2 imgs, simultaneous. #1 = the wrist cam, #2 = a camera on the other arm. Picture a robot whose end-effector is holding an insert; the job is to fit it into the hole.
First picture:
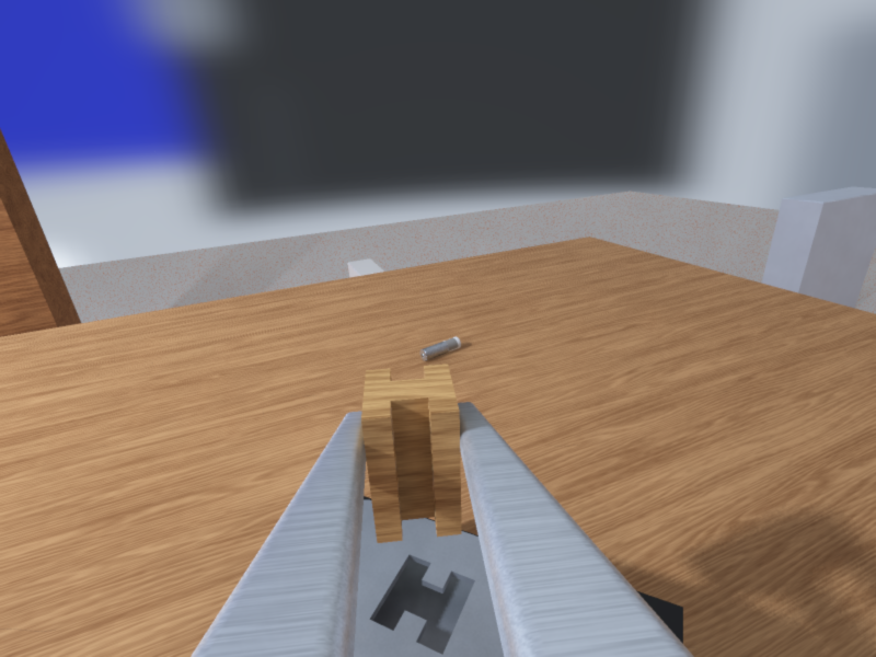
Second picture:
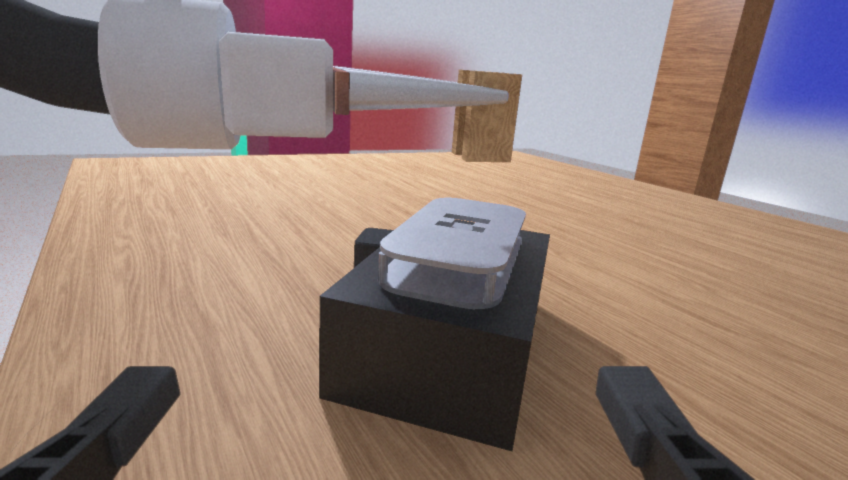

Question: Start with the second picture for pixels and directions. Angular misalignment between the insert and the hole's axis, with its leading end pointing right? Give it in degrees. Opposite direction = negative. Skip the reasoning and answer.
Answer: +0.3
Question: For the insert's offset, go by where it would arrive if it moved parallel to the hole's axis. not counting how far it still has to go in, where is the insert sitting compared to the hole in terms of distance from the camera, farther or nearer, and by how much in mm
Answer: farther, 1.2 mm
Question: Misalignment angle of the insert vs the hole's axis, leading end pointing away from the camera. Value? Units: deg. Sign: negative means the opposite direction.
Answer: +1.5
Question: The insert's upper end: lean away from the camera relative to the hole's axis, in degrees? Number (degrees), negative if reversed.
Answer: -1.5
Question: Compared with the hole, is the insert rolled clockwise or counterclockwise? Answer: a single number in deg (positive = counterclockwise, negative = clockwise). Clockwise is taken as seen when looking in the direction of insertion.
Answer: +31.7
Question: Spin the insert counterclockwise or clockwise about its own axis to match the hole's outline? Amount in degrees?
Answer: 31.7° clockwise
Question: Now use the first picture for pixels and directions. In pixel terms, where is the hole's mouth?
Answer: (424, 599)
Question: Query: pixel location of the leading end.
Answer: (417, 506)
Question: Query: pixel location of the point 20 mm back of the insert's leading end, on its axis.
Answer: (414, 461)
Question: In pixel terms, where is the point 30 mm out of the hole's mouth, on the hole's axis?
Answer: (418, 541)
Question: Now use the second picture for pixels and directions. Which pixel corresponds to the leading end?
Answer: (480, 157)
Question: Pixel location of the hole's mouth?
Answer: (463, 222)
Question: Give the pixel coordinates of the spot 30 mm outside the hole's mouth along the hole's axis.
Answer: (468, 174)
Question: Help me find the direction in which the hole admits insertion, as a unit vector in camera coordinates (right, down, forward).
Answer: [-0.08, 0.94, 0.32]
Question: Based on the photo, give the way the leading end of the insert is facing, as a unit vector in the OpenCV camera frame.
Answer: [-0.07, 0.94, 0.35]
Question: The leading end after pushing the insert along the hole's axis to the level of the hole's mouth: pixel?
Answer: (472, 222)
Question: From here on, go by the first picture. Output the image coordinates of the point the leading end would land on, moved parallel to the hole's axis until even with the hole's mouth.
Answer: (425, 584)
